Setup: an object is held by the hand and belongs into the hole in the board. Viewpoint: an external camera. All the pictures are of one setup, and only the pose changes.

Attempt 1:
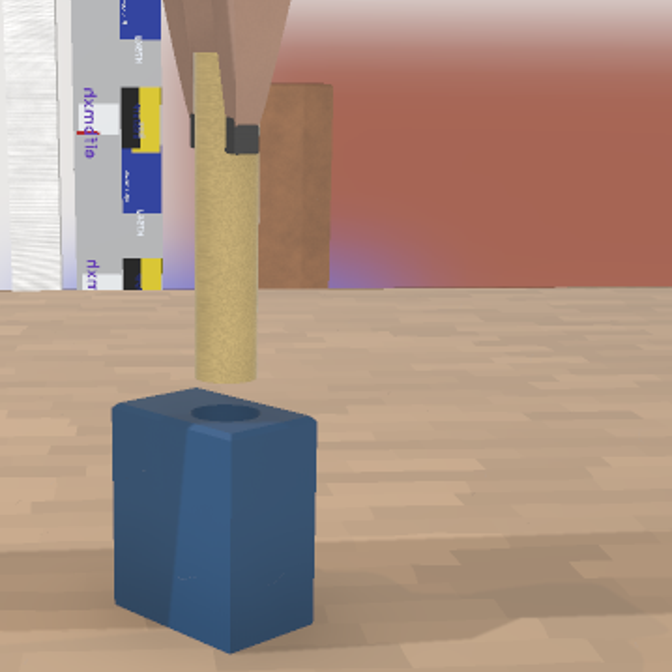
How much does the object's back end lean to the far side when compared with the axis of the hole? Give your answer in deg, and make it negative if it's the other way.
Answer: 0
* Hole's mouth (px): [225, 412]
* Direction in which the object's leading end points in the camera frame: [-0.01, 0.97, 0.25]

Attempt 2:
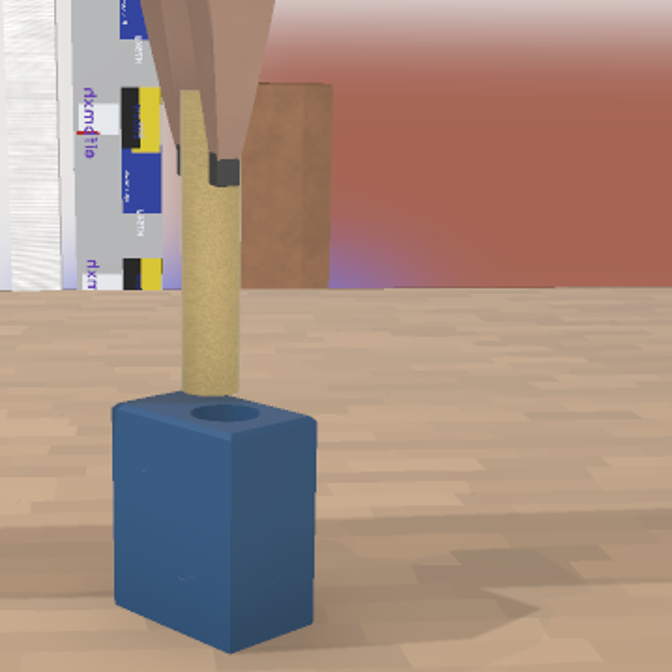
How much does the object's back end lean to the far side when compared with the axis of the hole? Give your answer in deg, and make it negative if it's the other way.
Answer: 0
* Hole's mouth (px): [225, 412]
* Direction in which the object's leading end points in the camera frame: [-0.01, 0.97, 0.25]

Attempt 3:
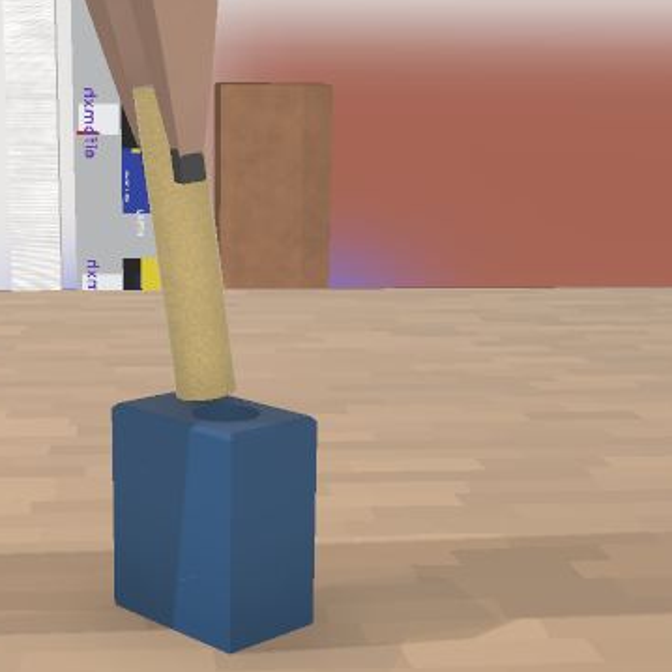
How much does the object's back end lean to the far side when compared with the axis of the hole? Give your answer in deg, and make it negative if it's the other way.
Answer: -3
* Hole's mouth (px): [225, 412]
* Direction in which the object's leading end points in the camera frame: [0.12, 0.95, 0.30]

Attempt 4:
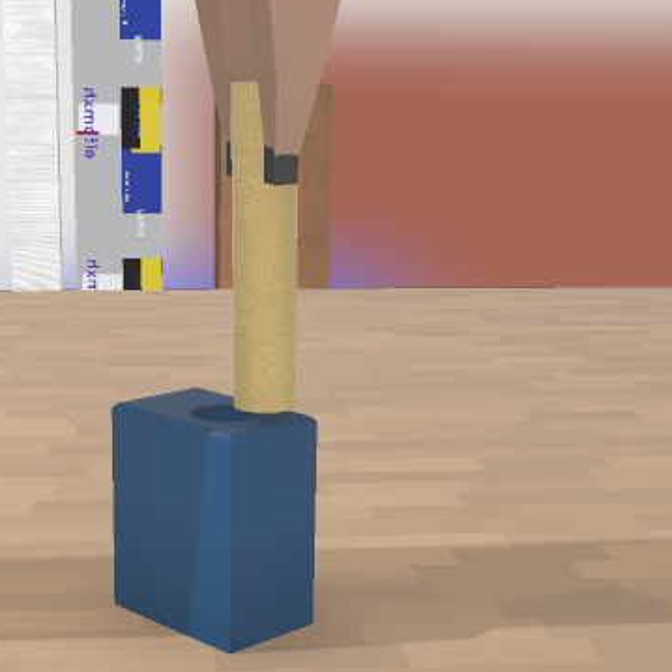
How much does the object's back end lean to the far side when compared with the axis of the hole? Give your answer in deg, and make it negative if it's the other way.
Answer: 0
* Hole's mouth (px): [225, 412]
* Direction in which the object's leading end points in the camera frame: [0.01, 0.97, 0.25]

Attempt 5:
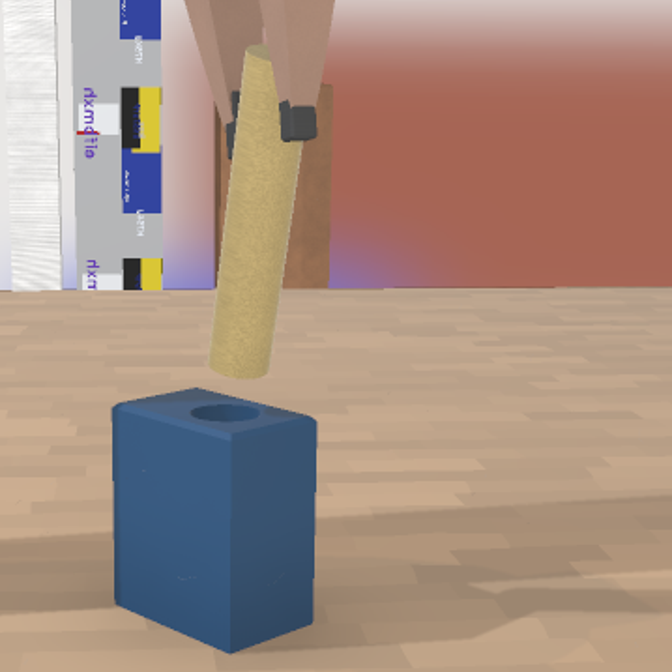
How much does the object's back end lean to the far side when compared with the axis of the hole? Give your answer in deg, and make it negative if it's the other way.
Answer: -15
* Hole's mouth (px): [225, 412]
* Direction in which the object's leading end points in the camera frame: [-0.12, 0.87, 0.49]

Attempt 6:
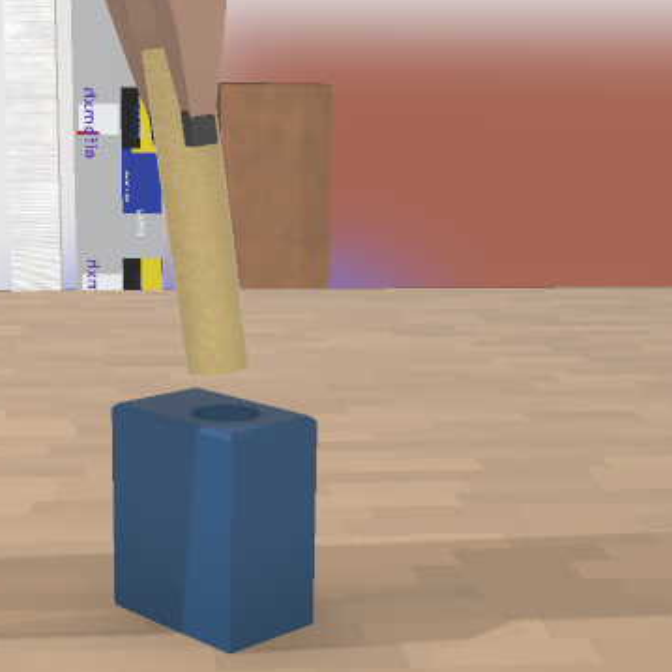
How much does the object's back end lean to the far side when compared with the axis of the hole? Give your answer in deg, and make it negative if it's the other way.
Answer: -1
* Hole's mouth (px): [225, 412]
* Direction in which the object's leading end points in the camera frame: [0.12, 0.96, 0.26]

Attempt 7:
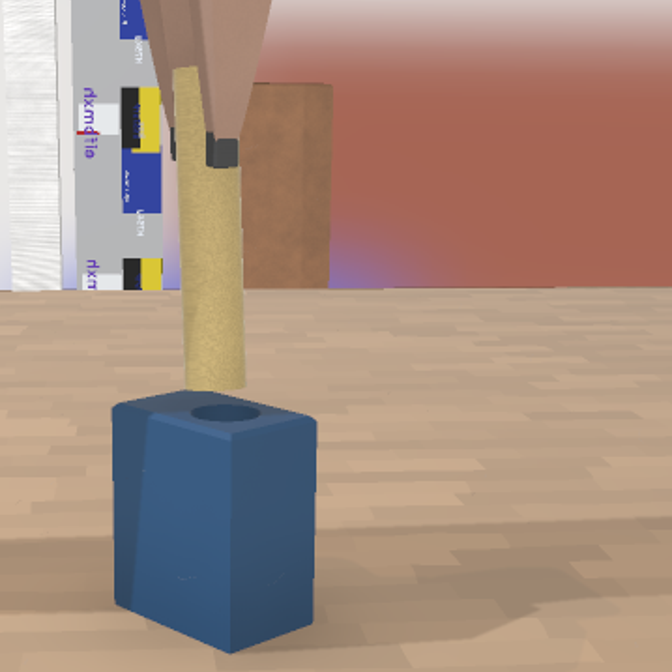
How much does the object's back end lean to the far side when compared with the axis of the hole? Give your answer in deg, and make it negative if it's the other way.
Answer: 6
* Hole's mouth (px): [225, 412]
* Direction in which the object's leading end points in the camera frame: [0.03, 0.99, 0.15]

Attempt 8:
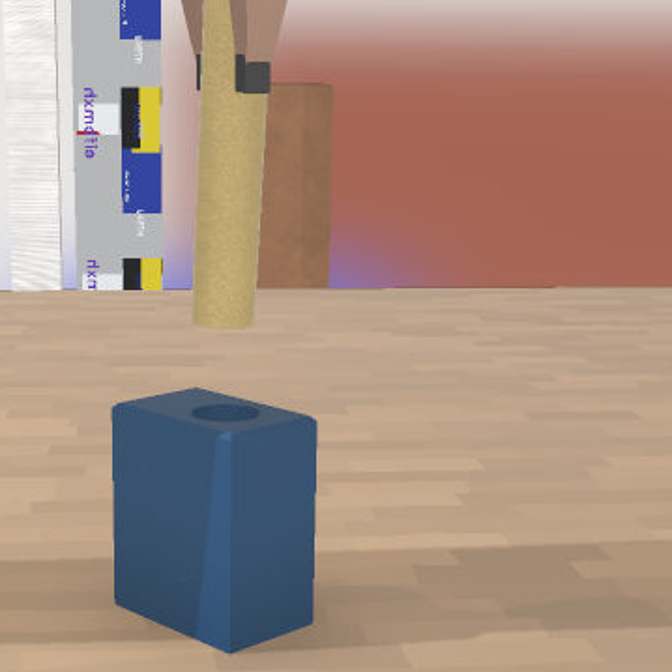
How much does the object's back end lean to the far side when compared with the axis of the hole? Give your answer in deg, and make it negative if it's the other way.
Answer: -7
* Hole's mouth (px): [225, 412]
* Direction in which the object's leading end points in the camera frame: [-0.05, 0.93, 0.36]
